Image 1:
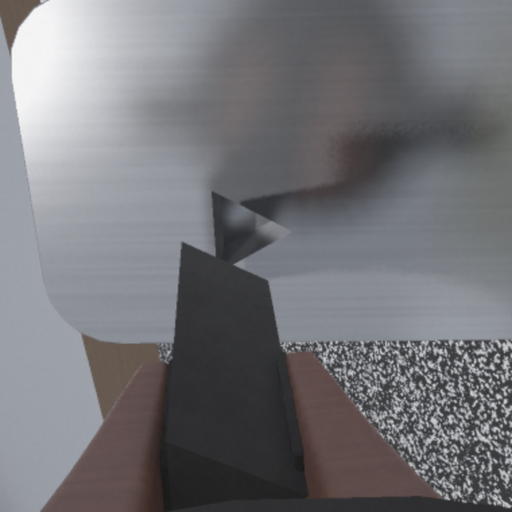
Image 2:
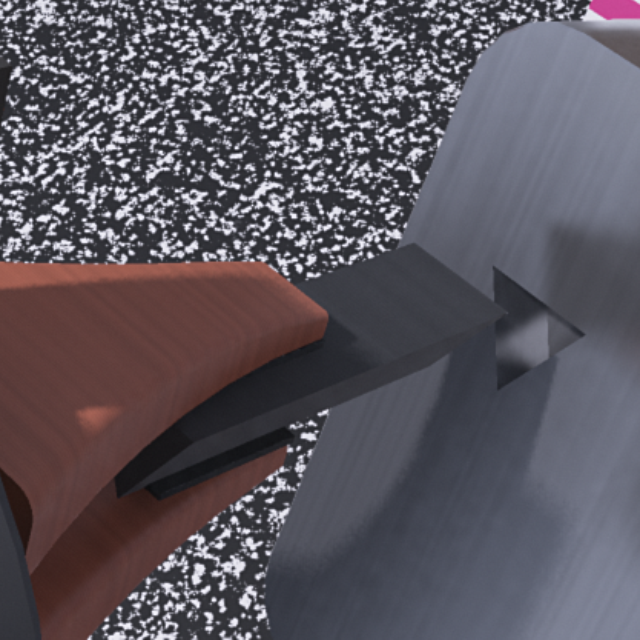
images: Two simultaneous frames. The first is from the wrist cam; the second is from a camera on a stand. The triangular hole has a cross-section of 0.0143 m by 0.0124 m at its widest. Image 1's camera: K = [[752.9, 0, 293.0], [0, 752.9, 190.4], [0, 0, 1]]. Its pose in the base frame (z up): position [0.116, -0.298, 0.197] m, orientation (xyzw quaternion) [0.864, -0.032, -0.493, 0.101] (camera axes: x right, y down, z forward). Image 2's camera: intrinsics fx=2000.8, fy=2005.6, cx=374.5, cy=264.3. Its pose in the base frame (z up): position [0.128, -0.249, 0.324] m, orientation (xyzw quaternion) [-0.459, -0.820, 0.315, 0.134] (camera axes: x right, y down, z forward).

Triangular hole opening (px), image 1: [240, 232]
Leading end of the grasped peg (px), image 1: [212, 284]
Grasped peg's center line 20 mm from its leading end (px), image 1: [214, 356]
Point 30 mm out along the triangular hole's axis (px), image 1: [218, 331]
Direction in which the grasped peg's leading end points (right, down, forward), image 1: [-0.11, -0.31, 0.94]
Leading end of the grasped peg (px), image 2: [450, 307]
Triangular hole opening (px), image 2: [524, 330]
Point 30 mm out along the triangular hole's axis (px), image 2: [349, 370]
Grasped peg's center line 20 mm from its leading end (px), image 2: [322, 357]
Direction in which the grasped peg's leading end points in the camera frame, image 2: [0.66, -0.24, 0.71]
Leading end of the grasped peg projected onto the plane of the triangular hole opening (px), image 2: [516, 293]
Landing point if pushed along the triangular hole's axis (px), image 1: [222, 249]
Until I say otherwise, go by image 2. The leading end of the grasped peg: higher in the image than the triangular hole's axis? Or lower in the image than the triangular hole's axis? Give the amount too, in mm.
4 mm higher
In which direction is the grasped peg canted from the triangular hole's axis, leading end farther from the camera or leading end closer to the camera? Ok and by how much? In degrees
4° closer
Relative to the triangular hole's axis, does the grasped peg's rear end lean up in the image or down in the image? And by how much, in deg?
7° down
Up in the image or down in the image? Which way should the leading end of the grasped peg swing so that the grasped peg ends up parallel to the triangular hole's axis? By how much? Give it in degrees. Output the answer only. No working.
7° down
